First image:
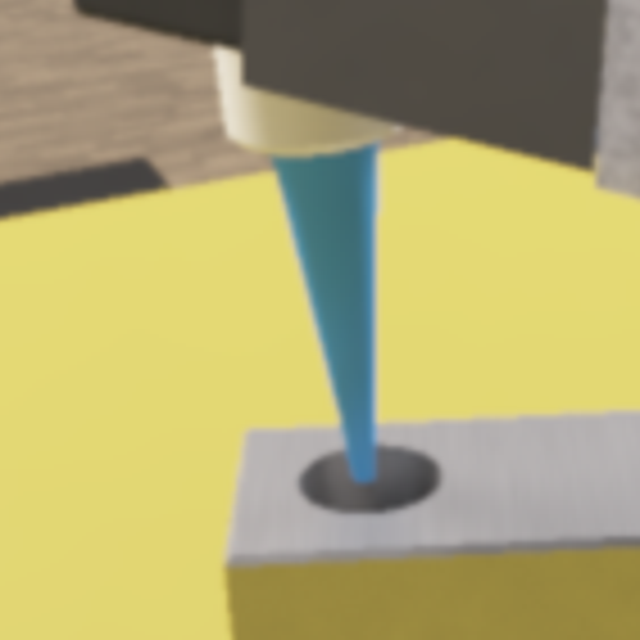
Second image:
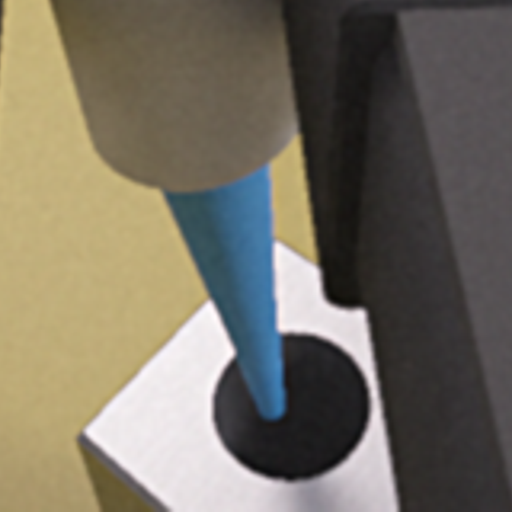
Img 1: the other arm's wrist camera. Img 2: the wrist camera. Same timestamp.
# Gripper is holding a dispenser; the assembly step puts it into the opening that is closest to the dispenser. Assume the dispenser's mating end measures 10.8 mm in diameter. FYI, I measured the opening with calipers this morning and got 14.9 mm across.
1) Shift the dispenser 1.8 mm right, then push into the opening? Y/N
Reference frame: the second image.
No. Swing the dispenser's tail end 2° to the near side, pivoting on its tip. Then make that move, and push it straight in.
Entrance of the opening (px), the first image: (370, 478)
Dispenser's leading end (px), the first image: (364, 477)
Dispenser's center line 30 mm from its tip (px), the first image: (330, 200)
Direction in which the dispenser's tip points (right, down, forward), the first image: [0.12, 0.92, 0.38]
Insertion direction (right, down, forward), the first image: [0.08, 0.91, 0.40]
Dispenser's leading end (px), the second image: (271, 407)
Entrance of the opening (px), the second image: (290, 403)
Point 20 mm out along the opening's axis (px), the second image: (260, 264)
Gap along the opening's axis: 1.2 mm
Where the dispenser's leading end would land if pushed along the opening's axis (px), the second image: (273, 415)
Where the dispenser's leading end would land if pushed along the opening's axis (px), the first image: (365, 487)
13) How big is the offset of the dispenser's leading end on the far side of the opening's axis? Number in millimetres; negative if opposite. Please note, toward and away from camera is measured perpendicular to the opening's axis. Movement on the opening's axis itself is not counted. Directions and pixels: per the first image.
-1.9
